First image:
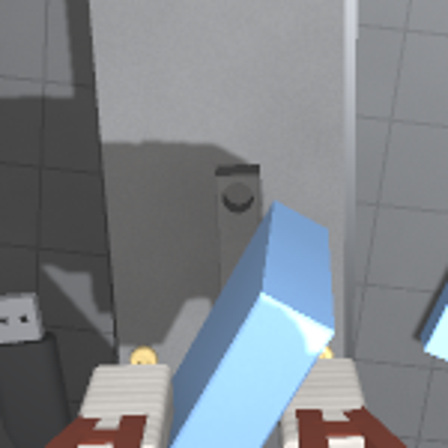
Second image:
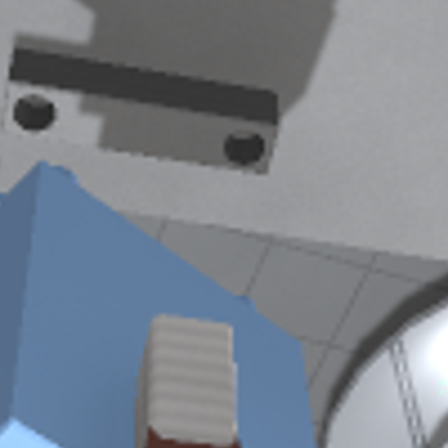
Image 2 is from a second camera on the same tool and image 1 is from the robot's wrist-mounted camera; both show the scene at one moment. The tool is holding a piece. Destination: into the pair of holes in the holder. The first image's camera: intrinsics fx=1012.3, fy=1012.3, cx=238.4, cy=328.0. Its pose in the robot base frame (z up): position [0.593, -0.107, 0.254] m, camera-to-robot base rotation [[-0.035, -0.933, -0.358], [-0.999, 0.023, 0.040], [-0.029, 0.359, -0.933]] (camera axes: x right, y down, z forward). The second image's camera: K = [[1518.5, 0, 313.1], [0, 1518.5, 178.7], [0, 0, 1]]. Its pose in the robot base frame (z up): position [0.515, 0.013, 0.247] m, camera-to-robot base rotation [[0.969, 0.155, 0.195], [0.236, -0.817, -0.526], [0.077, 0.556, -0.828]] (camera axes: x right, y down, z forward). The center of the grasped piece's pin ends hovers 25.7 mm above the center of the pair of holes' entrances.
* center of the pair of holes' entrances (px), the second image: (140, 130)
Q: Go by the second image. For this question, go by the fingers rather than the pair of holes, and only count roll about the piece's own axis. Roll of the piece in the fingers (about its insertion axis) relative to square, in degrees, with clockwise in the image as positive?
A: 31°
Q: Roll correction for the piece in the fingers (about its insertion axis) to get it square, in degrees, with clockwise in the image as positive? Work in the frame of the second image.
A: -31°
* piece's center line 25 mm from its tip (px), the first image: (230, 363)
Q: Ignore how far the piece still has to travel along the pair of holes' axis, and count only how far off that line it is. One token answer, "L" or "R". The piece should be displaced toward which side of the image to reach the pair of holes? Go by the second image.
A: L
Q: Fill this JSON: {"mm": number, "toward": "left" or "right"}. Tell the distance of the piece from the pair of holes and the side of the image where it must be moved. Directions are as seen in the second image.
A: {"mm": 1.8, "toward": "left"}
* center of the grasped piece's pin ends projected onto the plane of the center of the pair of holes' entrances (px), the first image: (244, 262)
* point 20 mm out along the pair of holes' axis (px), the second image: (138, 212)
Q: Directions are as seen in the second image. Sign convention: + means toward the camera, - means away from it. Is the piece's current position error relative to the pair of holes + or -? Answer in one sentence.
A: The error is -.
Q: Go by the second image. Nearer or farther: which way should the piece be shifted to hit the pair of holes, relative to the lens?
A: Nearer
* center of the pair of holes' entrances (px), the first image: (240, 272)
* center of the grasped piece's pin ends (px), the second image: (151, 245)
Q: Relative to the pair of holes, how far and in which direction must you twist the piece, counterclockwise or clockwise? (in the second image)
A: Twist it 31° counterclockwise.
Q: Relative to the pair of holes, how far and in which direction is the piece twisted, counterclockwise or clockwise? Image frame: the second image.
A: It's twisted 31° clockwise.
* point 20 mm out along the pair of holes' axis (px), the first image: (237, 306)
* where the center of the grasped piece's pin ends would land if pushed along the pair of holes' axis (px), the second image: (153, 137)
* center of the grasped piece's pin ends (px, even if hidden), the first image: (240, 307)
